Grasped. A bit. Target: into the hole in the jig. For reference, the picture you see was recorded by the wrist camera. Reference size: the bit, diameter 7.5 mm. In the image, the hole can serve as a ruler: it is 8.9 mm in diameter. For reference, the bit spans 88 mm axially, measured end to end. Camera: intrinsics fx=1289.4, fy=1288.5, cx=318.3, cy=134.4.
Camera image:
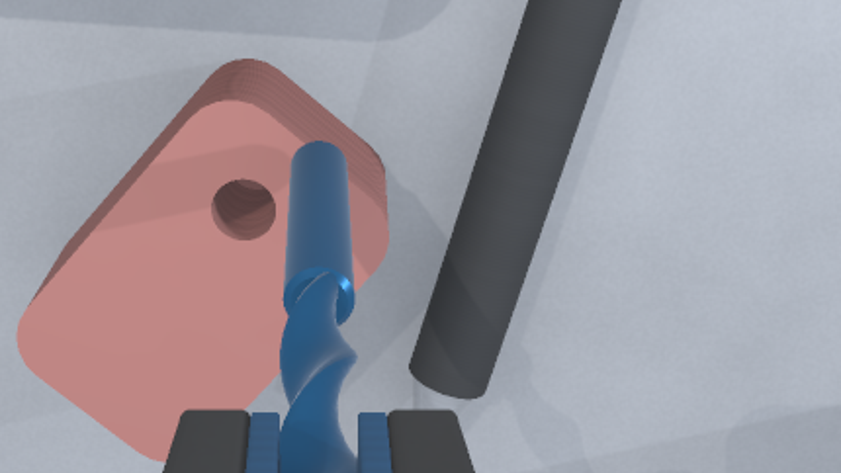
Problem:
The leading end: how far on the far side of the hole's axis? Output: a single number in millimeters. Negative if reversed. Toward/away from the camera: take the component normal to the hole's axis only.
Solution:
-9.2
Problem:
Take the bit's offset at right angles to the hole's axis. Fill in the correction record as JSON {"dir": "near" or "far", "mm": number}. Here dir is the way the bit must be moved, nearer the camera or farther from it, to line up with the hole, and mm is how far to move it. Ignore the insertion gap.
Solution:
{"dir": "far", "mm": 9.2}
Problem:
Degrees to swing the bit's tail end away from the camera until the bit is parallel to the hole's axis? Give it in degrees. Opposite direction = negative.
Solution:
-3
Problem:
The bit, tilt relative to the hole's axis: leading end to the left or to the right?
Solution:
Left
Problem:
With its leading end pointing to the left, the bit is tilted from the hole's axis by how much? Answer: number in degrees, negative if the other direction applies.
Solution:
+2
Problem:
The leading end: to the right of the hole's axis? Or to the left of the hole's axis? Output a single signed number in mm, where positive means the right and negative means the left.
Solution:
+8.8
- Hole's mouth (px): [243, 210]
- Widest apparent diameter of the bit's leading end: 45 px
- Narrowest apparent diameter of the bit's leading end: 42 px
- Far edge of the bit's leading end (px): [314, 186]
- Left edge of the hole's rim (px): [211, 204]
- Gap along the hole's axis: 3.0 mm
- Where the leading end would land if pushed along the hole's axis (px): [319, 158]
